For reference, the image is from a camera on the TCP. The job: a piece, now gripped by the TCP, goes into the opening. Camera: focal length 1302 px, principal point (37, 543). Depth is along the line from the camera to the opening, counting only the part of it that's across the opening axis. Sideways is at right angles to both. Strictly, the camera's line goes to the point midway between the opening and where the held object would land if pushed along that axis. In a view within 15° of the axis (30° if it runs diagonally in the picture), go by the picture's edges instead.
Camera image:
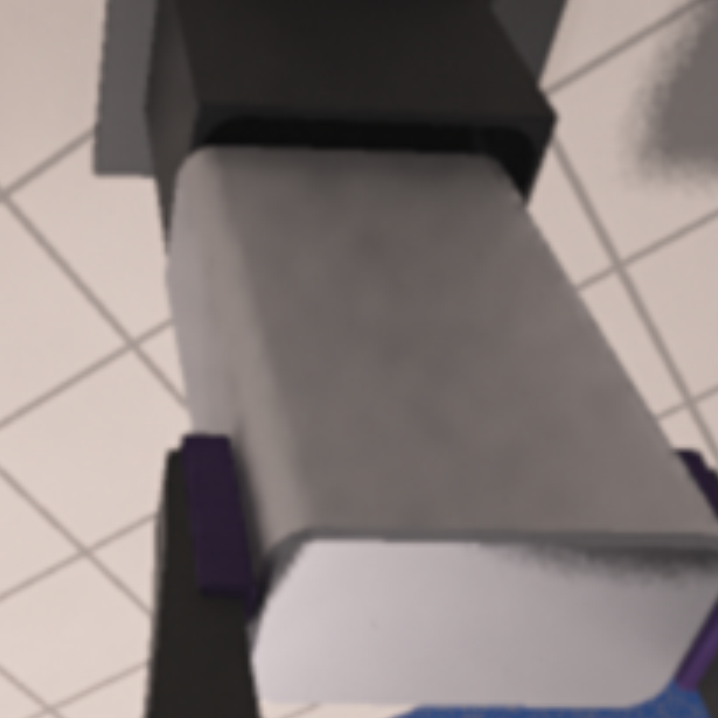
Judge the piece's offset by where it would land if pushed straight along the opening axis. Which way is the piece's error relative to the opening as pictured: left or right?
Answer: Left
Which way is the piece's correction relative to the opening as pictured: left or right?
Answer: Right
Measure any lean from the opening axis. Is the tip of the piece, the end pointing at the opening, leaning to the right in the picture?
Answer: No
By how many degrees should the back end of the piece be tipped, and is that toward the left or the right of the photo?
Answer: 2°, toward the left.
